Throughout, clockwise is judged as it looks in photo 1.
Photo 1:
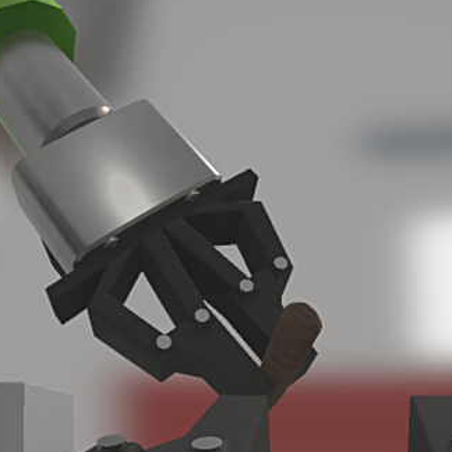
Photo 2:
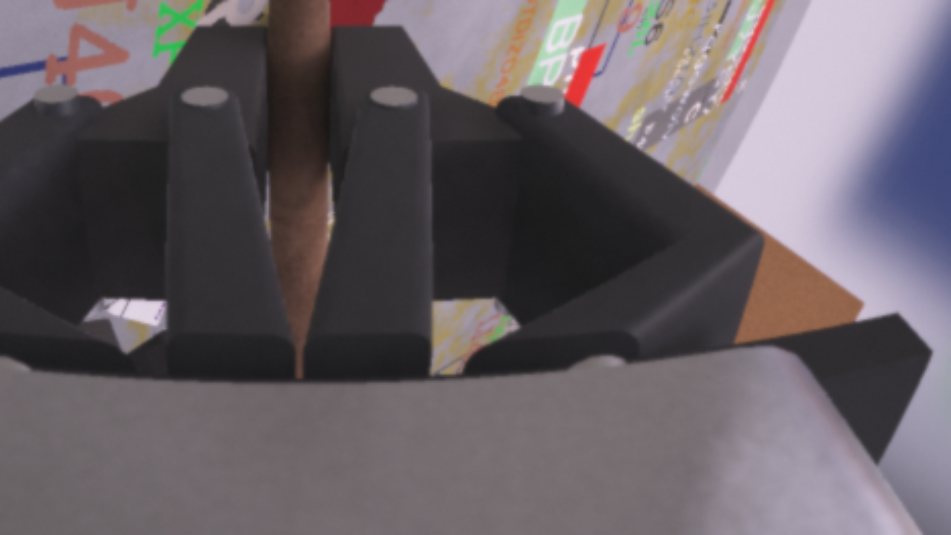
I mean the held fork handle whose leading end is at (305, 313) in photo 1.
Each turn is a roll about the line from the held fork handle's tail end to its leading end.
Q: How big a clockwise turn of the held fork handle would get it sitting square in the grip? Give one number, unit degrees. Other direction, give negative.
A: 9
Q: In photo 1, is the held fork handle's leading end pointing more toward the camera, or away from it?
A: Toward
